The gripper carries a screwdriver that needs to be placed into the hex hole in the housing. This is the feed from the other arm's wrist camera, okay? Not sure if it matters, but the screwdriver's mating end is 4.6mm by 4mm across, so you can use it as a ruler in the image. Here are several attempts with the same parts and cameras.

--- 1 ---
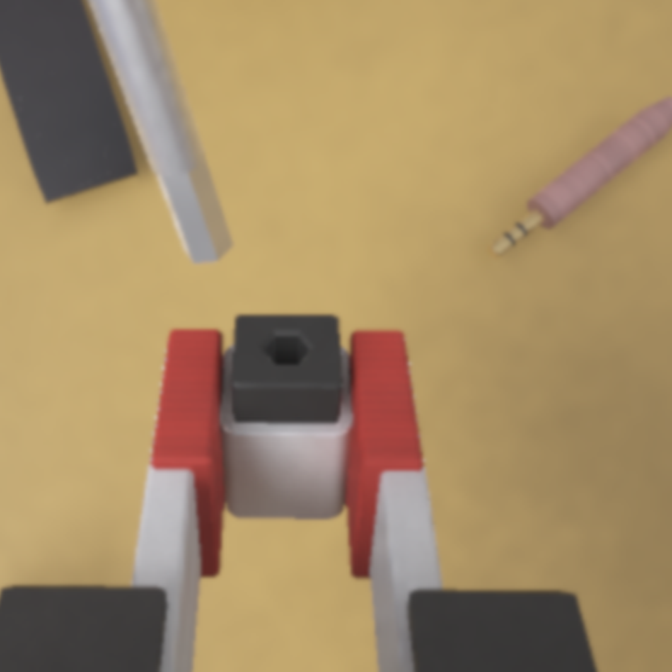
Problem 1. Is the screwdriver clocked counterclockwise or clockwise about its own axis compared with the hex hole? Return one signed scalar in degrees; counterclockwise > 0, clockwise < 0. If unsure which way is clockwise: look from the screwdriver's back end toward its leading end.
-5
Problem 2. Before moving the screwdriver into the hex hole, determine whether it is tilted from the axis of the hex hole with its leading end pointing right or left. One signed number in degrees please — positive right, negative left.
12
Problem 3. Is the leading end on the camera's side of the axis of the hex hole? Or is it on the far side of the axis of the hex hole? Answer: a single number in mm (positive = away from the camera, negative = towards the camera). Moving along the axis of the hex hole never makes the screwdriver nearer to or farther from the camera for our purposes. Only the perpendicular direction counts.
-7.3
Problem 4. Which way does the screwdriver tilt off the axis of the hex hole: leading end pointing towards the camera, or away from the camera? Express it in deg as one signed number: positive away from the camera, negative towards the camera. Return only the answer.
-1
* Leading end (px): [209, 249]

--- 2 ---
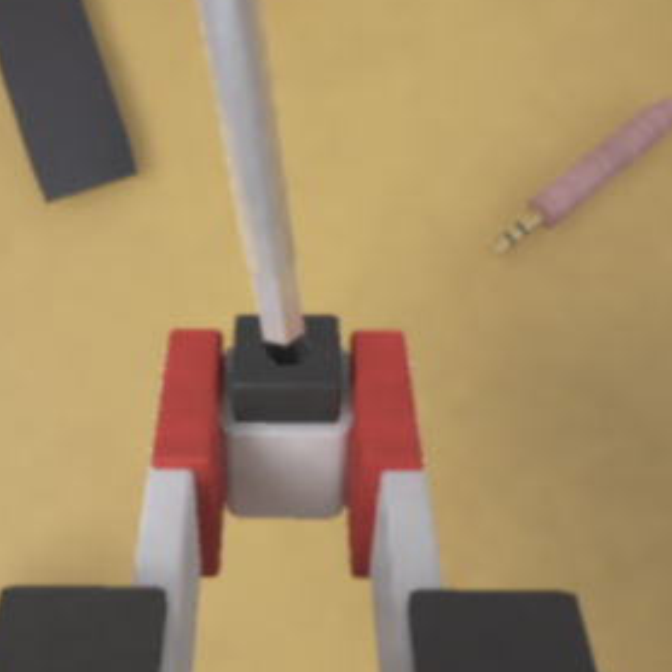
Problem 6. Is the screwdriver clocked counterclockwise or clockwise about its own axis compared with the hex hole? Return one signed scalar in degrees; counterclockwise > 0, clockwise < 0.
-20
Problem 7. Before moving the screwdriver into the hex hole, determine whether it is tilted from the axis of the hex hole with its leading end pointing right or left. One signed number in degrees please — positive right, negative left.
6
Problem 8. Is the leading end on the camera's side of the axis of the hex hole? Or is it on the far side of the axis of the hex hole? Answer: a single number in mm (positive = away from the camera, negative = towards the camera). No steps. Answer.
-7.3
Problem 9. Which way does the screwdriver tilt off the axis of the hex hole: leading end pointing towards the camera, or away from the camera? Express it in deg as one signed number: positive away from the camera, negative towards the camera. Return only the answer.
4
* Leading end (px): [282, 329]

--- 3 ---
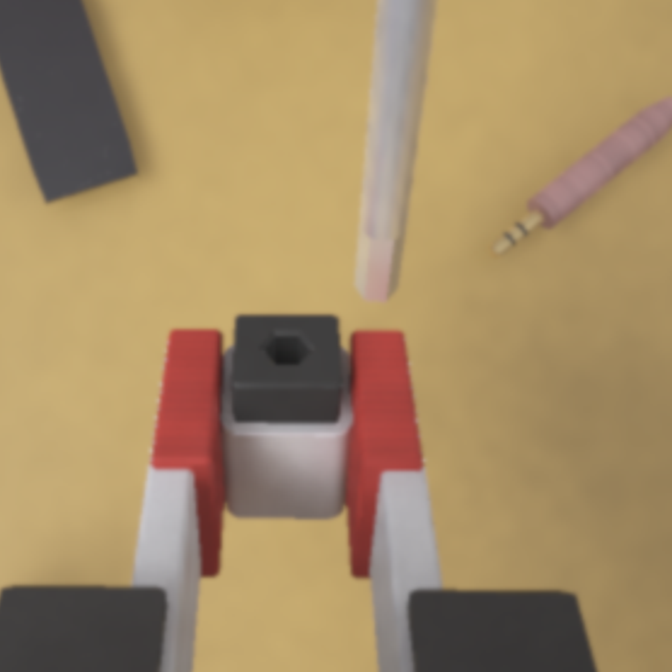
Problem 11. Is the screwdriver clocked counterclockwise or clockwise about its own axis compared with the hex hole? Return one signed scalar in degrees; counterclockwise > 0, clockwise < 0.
-7
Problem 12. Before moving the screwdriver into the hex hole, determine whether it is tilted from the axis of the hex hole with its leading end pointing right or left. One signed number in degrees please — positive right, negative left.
0
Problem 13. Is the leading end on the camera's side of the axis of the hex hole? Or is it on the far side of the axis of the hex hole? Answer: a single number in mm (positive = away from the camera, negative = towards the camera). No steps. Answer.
2.1
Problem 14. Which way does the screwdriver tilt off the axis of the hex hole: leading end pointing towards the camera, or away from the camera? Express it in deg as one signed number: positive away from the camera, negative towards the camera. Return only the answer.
7
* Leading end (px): [376, 288]

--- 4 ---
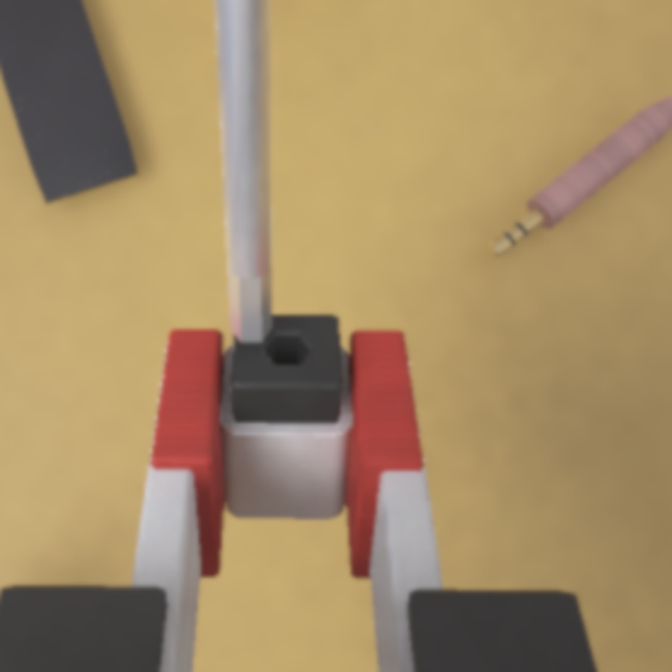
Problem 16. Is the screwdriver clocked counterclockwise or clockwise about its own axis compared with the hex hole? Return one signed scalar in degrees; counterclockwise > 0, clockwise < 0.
3
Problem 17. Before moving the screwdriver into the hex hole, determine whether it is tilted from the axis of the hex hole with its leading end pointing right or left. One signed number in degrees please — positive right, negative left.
0
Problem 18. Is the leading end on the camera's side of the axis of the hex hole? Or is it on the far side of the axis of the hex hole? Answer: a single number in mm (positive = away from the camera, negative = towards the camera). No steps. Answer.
1.4
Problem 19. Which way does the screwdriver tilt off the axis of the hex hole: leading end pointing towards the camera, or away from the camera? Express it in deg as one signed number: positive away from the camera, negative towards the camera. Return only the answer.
0
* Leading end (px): [251, 330]

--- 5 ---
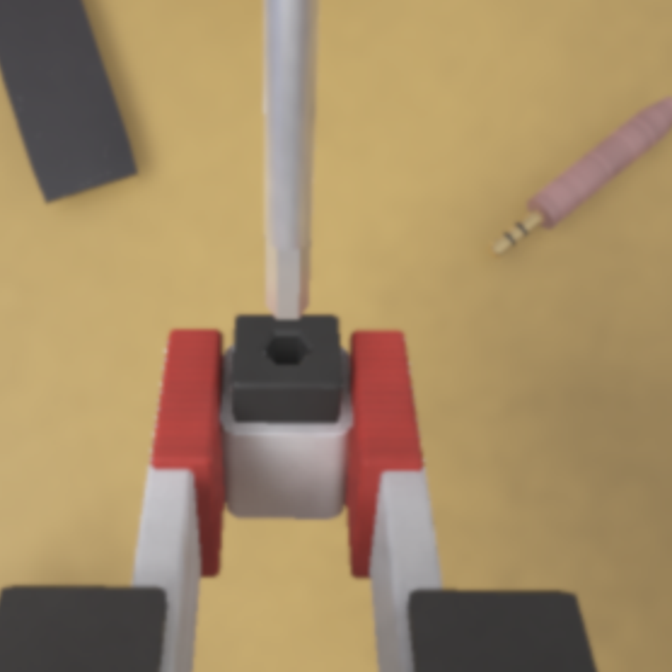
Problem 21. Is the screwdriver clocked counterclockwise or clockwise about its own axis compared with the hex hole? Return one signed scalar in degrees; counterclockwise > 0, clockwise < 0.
0
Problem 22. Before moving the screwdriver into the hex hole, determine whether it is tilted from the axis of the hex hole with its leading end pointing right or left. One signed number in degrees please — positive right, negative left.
0
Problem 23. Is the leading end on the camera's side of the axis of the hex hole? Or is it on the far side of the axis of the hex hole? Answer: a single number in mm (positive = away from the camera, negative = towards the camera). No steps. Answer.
0.0
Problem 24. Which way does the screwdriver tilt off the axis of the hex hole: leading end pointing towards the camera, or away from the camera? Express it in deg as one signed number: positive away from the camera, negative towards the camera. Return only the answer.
0
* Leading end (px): [287, 307]

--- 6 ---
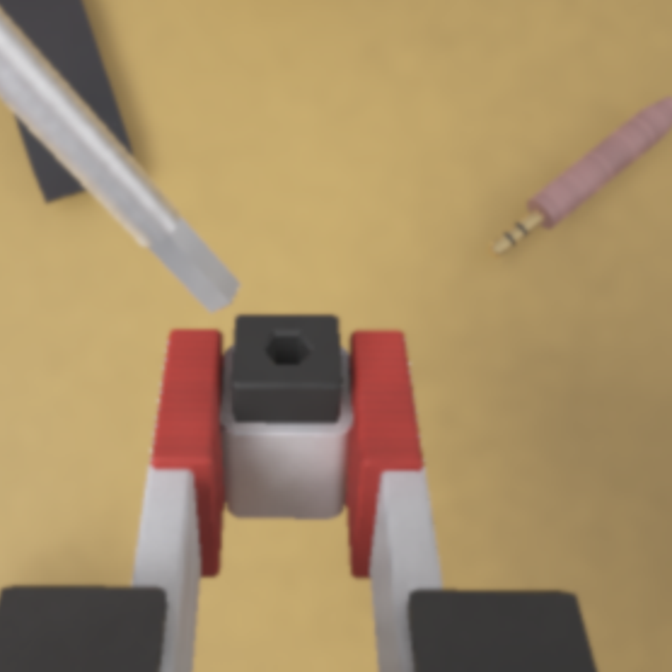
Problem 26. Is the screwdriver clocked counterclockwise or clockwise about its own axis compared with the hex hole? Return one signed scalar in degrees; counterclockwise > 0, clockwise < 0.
2
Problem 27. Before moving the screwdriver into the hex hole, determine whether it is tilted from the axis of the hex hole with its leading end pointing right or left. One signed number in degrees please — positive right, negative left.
32
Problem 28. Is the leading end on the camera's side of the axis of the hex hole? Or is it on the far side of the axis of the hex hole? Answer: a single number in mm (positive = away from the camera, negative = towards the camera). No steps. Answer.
-6.8
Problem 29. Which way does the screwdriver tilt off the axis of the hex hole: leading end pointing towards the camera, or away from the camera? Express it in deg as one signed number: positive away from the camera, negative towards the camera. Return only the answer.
-1
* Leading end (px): [222, 295]

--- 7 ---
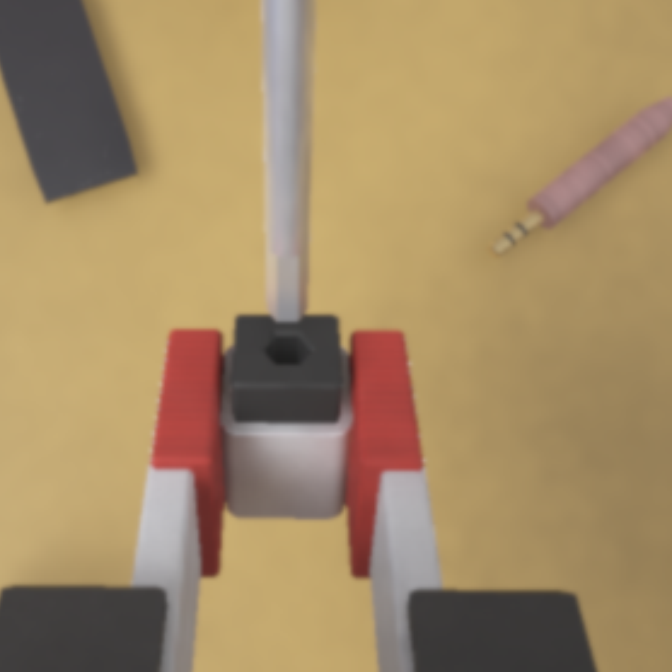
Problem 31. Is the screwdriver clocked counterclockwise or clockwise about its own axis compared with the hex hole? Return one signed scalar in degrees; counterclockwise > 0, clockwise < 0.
0
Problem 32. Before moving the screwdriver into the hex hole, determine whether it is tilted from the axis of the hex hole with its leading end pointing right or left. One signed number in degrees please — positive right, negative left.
0
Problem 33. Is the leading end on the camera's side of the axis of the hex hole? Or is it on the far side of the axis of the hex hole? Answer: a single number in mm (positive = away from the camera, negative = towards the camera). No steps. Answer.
2.6
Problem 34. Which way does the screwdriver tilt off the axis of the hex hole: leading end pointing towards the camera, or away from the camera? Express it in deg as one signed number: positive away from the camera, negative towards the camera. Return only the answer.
0
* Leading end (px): [287, 310]

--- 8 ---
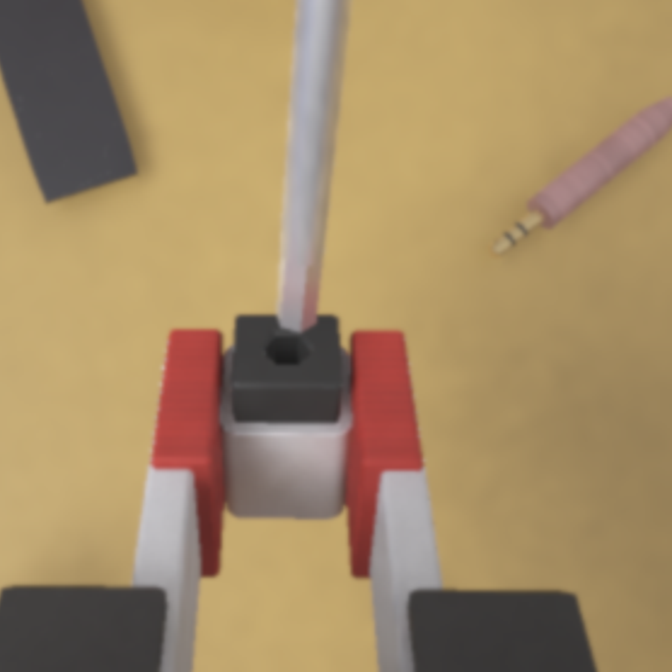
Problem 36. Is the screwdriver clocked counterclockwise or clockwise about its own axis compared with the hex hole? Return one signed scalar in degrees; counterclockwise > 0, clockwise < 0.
-19
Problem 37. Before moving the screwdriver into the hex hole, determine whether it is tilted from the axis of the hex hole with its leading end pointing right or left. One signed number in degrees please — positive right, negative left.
-3
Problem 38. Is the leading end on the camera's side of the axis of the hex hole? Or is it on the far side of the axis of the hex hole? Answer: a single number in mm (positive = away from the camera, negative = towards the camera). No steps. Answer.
1.5
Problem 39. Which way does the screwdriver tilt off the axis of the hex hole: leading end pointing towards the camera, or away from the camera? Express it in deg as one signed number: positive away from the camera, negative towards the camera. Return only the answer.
0
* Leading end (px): [296, 319]
